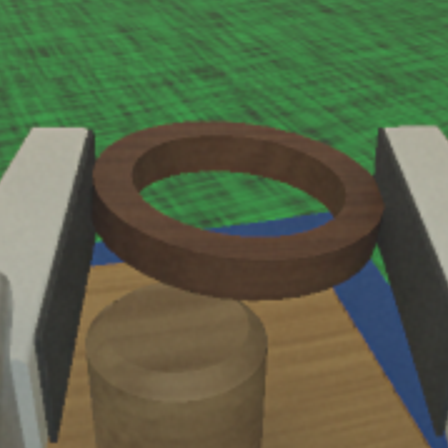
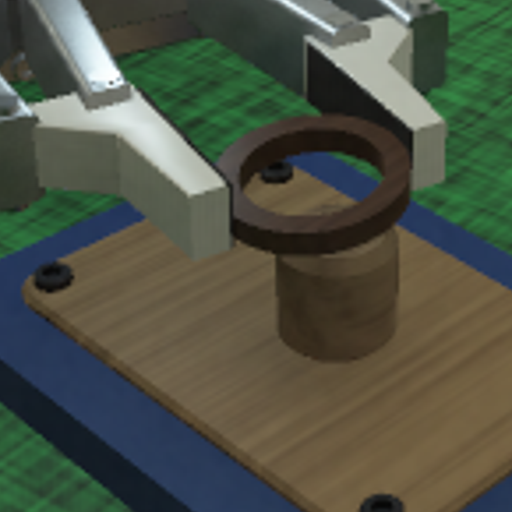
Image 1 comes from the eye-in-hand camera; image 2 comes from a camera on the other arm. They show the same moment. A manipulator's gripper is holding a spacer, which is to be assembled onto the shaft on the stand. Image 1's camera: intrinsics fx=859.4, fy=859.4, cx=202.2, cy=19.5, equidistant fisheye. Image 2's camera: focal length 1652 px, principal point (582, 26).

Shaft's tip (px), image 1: (176, 324)
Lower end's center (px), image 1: (234, 219)
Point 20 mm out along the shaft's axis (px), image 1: (172, 154)
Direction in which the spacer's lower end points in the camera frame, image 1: [-0.10, 0.95, 0.29]
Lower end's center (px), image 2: (314, 194)
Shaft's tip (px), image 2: (337, 230)
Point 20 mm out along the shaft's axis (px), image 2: (337, 117)
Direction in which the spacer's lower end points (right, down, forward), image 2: [-0.01, 0.85, 0.53]
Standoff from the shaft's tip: 10.5 mm
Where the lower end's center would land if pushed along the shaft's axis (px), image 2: (315, 254)
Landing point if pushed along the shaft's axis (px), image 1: (232, 301)

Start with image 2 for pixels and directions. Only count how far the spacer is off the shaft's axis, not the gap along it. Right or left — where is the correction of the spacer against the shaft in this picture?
Right

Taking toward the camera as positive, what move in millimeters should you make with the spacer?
-6.2 mm

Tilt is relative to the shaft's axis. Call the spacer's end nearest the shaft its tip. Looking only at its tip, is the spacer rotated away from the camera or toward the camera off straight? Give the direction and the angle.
Away from the camera, 4.9°

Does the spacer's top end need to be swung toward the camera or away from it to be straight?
The top end needs to be swung away from the camera.
